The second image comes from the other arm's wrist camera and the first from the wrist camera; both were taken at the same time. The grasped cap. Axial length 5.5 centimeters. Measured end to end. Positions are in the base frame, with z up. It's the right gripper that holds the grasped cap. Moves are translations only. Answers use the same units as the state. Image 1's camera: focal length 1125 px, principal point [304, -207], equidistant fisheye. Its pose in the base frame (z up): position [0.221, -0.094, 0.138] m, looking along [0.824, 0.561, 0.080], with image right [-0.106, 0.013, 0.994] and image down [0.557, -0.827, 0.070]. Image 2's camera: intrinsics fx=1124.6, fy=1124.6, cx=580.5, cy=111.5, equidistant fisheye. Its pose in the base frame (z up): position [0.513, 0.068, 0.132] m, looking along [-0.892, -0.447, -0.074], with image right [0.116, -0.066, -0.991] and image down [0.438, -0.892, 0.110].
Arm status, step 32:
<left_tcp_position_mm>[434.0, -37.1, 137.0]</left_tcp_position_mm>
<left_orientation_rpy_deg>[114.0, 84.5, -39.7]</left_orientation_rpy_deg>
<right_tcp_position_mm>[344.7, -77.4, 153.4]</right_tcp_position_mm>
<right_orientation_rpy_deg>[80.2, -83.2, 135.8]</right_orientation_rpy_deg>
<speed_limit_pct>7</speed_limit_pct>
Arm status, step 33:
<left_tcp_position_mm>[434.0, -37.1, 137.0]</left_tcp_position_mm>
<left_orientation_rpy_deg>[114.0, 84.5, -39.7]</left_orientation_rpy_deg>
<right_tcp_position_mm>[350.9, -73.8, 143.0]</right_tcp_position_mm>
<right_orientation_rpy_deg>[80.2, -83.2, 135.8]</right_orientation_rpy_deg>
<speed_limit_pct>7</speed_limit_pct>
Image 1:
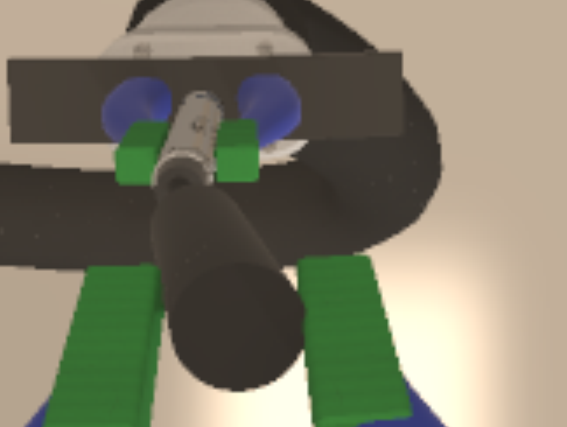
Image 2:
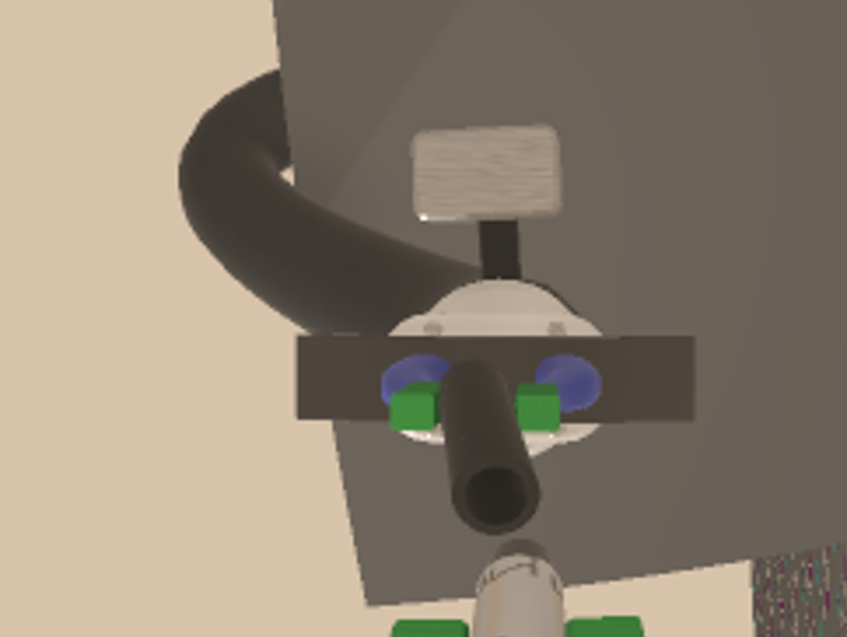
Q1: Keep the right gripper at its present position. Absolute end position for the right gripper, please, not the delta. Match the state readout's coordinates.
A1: [350.9, -73.8, 143.0]

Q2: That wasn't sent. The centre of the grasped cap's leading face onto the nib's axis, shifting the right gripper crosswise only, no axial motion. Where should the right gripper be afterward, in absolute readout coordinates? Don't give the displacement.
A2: [351.3, -74.3, 138.7]
